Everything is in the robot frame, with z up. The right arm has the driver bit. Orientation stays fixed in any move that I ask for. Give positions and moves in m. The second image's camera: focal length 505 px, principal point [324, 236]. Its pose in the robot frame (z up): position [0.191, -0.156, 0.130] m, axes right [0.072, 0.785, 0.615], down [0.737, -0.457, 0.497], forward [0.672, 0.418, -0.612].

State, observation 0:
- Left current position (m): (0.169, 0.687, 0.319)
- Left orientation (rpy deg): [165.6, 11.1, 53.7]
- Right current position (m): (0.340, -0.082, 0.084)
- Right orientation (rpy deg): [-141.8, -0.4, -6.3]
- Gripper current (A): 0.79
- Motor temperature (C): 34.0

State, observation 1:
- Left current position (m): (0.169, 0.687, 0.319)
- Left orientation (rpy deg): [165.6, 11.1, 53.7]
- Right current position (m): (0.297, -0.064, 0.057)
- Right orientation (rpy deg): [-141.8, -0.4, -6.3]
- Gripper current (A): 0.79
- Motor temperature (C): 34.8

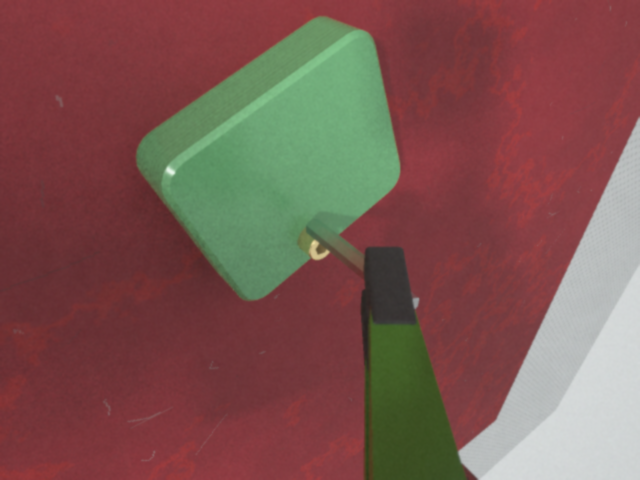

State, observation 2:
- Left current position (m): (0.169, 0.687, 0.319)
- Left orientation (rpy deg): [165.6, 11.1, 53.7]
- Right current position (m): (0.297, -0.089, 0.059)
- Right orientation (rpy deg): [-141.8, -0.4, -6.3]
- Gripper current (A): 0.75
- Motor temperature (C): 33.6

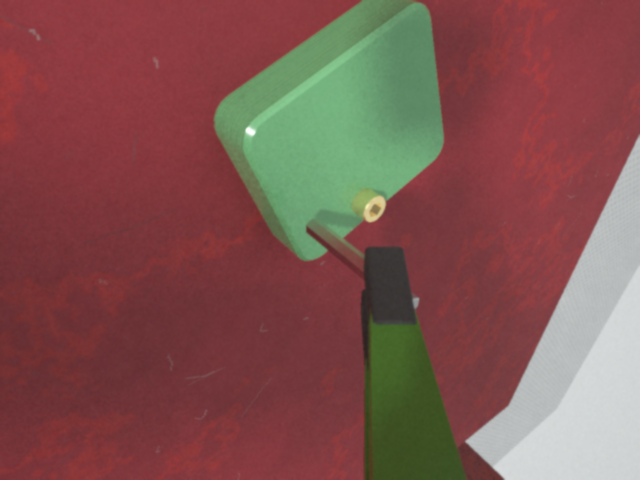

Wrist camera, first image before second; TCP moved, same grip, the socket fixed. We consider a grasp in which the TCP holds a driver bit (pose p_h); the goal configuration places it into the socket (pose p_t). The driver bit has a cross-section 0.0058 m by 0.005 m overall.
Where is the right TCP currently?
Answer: (0.297, -0.089, 0.059)

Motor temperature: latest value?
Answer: 33.6 C
